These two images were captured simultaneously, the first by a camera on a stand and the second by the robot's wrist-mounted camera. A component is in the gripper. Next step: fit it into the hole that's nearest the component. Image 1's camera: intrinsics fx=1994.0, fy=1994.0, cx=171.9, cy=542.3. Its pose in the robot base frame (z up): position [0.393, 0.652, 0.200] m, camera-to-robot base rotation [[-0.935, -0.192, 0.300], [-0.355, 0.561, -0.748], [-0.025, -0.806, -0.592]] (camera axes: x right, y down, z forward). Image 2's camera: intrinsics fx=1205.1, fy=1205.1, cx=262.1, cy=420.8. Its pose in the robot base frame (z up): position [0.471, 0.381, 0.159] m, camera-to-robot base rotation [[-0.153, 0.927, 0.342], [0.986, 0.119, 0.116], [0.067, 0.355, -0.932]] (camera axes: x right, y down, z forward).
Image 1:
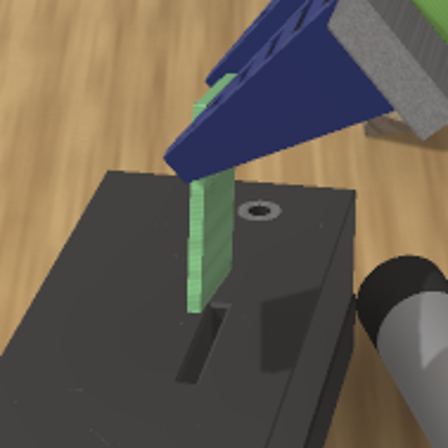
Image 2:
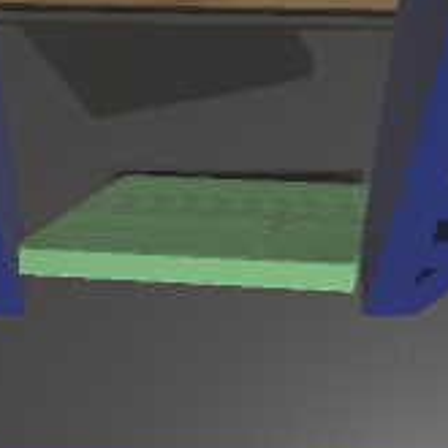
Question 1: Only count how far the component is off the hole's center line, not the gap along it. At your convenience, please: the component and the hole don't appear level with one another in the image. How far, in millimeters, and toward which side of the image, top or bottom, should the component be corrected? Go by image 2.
Toward the bottom, 1 mm
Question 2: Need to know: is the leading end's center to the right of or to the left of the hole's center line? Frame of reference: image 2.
right
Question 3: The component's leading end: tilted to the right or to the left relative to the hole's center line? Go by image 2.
right
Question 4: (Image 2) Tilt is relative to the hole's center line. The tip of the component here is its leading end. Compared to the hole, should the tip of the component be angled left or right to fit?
Left.
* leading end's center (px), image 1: (209, 291)
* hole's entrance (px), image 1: (204, 341)
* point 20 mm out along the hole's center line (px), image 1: (202, 230)
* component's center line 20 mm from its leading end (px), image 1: (214, 166)
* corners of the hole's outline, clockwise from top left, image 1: (211, 303), (227, 305), (195, 381), (178, 380)
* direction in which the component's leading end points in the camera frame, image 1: [-0.03, 0.91, 0.42]
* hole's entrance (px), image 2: (236, 186)
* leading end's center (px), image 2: (251, 191)
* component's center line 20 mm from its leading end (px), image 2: (213, 233)
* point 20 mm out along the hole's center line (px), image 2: (247, 226)
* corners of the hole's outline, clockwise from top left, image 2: (115, 172), (356, 173), (355, 200), (116, 199)
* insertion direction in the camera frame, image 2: [-0.07, -0.36, 0.93]
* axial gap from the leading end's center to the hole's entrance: 10 mm
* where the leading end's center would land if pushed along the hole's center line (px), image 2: (245, 173)
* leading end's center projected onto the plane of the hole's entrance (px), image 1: (210, 345)
